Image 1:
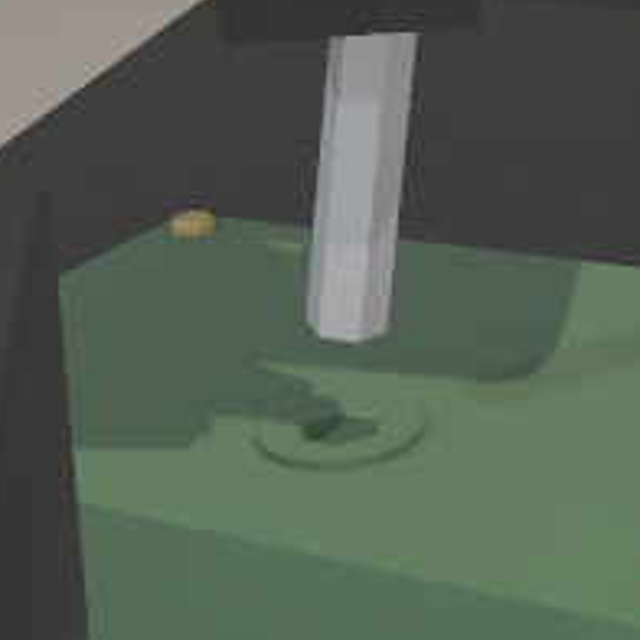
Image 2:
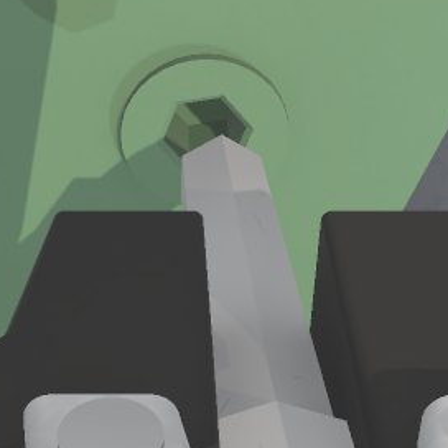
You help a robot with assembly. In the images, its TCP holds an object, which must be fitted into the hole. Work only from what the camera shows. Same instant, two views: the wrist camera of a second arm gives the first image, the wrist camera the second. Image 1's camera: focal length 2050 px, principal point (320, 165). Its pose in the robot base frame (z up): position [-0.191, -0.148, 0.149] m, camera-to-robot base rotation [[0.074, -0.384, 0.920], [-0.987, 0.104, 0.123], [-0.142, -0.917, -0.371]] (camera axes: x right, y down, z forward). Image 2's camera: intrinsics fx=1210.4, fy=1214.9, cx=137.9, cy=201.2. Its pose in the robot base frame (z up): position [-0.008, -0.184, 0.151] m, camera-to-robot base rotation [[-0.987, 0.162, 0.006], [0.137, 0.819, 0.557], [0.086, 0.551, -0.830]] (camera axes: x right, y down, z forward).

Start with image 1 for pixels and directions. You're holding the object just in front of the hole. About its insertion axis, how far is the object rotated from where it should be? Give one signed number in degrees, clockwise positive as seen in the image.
-20°
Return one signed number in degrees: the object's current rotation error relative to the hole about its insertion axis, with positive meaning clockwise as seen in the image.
-20
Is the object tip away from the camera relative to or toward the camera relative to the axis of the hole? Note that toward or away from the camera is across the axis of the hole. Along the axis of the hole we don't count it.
toward
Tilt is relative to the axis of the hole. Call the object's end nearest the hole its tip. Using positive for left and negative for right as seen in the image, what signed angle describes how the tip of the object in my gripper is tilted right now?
9°
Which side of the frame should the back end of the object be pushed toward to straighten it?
Left
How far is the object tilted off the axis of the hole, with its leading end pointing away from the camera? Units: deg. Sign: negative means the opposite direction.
4
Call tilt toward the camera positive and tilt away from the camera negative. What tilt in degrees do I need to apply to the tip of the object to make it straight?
+4°
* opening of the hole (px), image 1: (338, 425)
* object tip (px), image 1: (345, 329)
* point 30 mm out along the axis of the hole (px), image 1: (313, 136)
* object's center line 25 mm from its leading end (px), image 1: (368, 84)
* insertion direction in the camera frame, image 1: [0.08, 0.96, 0.28]
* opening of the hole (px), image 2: (204, 136)
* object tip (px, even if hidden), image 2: (220, 175)
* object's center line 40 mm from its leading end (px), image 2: (263, 414)
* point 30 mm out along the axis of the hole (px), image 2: (215, 323)
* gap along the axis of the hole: 10.7 mm
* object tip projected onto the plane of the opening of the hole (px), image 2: (216, 119)
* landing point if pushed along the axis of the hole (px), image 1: (354, 430)
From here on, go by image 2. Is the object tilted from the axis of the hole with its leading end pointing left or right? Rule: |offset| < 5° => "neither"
neither
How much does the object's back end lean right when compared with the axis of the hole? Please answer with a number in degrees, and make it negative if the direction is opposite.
2
